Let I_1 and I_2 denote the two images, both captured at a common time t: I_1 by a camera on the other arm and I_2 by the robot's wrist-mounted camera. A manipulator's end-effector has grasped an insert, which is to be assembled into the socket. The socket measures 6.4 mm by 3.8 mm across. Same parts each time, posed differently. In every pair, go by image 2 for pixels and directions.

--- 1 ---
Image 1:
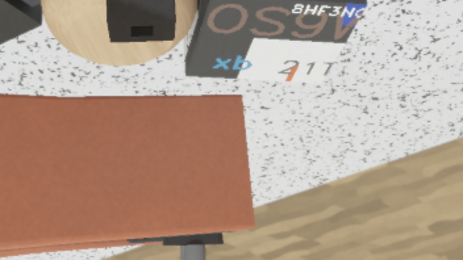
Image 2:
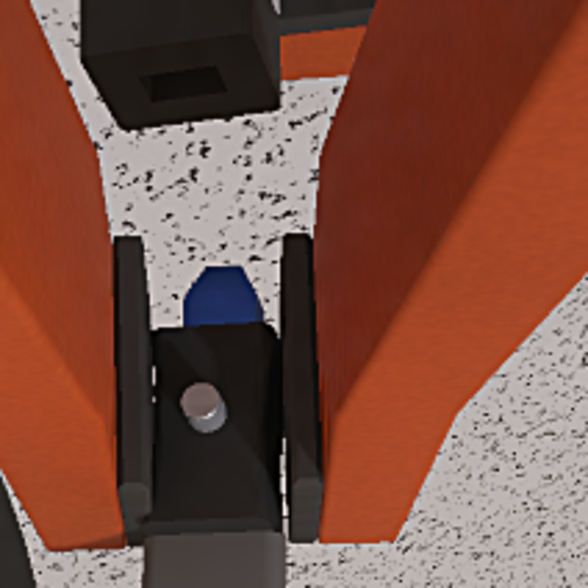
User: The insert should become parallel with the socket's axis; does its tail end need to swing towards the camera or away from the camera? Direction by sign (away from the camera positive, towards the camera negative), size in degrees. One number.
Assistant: 1
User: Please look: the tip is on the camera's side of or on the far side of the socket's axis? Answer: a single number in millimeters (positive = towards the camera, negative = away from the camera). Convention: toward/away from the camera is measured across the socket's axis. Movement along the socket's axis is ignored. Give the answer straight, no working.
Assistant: -6.9
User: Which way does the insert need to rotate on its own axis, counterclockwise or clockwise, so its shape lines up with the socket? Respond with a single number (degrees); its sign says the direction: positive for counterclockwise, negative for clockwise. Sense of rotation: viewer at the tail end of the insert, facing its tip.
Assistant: 2
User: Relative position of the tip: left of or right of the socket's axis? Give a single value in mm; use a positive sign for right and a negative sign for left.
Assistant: 3.0
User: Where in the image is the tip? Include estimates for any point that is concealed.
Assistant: (225, 270)
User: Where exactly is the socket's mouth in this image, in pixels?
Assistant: (183, 84)

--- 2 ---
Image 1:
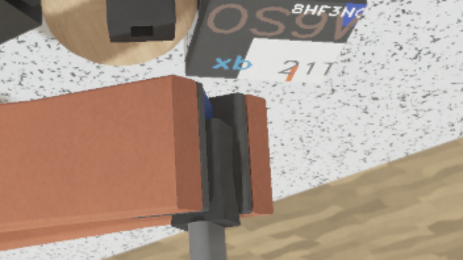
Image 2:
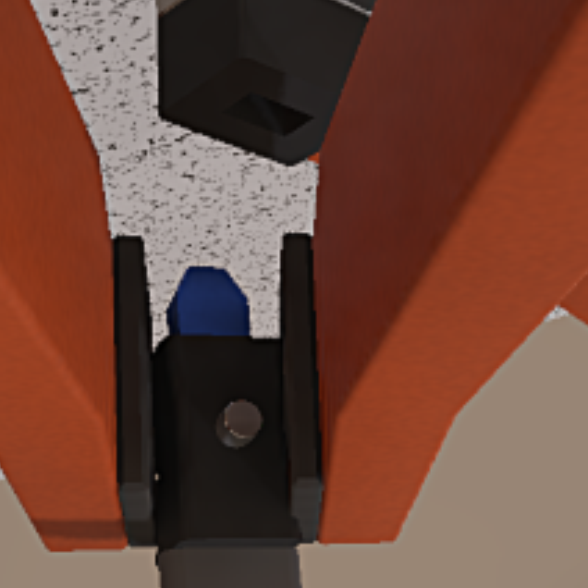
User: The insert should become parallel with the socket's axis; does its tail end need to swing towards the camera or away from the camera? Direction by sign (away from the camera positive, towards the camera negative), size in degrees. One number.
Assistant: -4
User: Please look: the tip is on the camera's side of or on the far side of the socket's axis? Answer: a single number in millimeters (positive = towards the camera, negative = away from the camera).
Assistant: -6.7
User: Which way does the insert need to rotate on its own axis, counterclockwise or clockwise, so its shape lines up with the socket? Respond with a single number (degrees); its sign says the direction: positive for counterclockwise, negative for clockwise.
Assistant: -20
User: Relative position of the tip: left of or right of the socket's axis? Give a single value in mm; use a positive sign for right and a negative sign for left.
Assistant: -5.5
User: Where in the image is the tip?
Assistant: (203, 270)
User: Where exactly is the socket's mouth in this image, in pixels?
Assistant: (268, 114)
